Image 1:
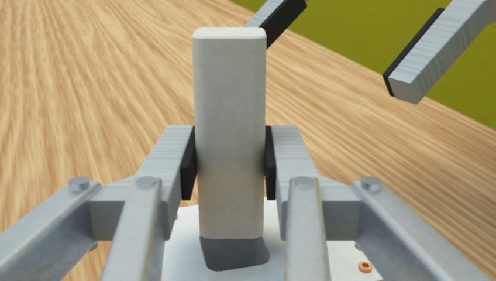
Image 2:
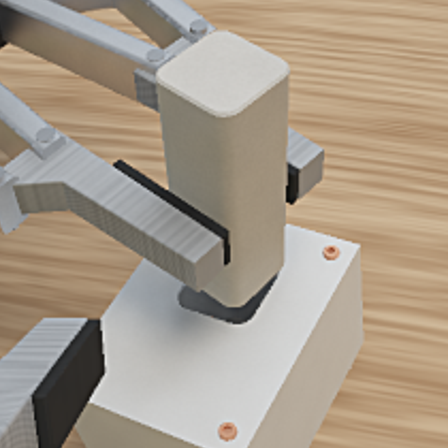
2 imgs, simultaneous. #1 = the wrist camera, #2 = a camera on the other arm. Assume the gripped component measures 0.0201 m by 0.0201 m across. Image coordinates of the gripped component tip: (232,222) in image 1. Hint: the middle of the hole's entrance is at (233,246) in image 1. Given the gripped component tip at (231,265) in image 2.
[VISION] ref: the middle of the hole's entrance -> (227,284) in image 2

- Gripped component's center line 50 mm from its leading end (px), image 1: (230,70)
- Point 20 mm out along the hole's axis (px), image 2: (216,228)
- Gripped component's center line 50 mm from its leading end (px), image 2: (224,111)
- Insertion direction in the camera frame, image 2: [0.05, 0.58, 0.81]
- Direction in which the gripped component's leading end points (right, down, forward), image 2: [-0.05, 0.53, 0.84]
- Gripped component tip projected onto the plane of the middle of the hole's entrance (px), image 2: (235,286)
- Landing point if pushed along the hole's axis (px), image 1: (232,241)
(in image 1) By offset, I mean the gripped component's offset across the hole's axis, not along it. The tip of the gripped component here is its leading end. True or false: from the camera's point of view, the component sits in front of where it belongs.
False
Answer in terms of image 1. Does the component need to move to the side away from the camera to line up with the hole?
No
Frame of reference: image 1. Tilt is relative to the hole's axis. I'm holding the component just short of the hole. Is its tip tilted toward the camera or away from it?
Toward the camera.
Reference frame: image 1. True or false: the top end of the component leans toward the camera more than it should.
False
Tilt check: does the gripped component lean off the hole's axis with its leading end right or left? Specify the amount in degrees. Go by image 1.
Right, 1 degree
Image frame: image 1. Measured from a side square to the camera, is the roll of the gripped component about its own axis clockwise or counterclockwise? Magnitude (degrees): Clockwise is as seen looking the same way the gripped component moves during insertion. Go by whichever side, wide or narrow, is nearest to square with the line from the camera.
Clockwise, 2 degrees
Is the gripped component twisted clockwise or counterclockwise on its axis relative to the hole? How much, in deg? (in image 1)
Clockwise, 14 degrees
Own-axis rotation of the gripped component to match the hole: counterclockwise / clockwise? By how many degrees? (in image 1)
Counterclockwise, 14 degrees
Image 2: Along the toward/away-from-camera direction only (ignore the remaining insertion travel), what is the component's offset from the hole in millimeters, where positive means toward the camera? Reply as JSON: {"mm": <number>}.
{"mm": 1}
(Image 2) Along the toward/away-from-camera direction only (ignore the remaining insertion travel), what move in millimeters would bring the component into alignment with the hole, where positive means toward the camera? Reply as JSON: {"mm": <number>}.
{"mm": -1}
